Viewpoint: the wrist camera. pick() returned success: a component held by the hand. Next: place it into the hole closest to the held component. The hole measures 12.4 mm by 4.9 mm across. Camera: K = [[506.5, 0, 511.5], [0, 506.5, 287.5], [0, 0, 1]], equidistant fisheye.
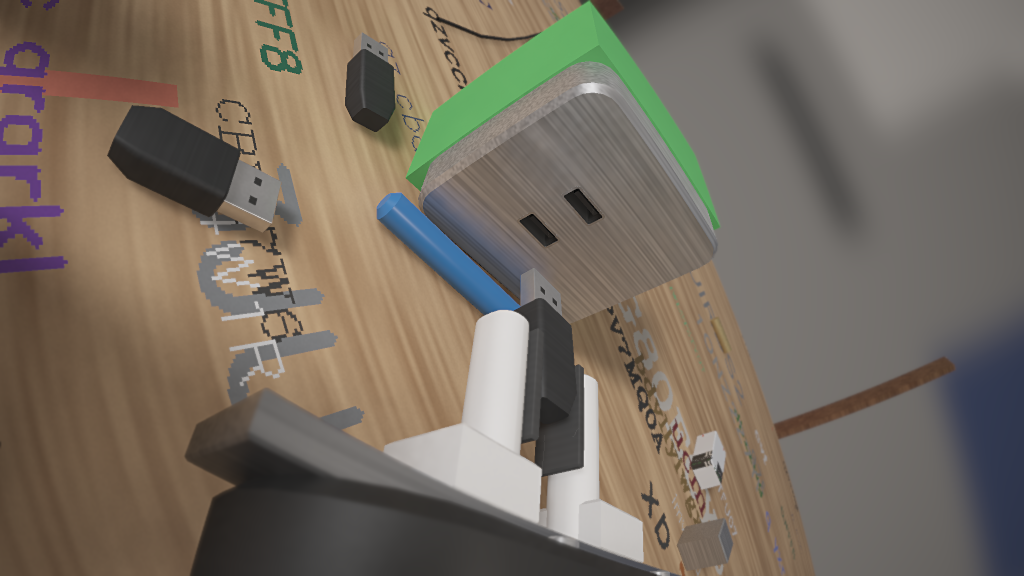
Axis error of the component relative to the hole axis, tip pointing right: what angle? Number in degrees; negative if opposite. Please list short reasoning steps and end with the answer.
Tip at [540, 284]
30 mm back along its center line: [544, 379]
If it were straight, that would be at [535, 383]
The difference has a component of 8.2 px right
At about 4.5 px/mm, that's 8.2 / 4.5 = 1.8 mm
Its tail end leans asin(1.8 / 30) = 3° that way, so its tip points left
Answer: -3
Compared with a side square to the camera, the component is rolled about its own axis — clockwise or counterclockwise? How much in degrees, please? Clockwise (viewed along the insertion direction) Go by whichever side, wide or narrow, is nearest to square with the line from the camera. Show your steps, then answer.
Across its tip, its midline runs from [533, 288] to [548, 280]
Square to the camera, that would run from [532, 284] to [549, 284]
So it's rolled about 34° counterclockwise
Answer: Counterclockwise, 34°
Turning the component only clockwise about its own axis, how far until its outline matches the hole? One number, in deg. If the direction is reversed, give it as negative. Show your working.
Across its tip, its midline runs from [533, 288] to [548, 280]
Matched to the hole, that would run from [534, 288] to [547, 280]
So it's rolled about 1° clockwise
Answer: -1
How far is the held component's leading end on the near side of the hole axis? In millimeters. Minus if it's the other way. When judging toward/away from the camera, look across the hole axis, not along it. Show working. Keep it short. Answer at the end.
Tip at [540, 284], hole at [538, 230]
Gap along the axis ≈ 19.5 mm
Pushed straight in, it lands at [543, 234]
Its miss has a component of 3.6 px to the far side
Scale that way ≈ 2.61 px/mm
Offset = 3.6 / 2.61 = 1.4 mm
Answer: -1.4
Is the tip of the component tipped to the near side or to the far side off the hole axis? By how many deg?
Far side, 3°
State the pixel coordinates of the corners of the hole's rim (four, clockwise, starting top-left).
[518, 220], [532, 213], [558, 240], [545, 247]
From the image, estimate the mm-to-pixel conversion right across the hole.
3.5
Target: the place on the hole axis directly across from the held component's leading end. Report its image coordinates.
[536, 280]
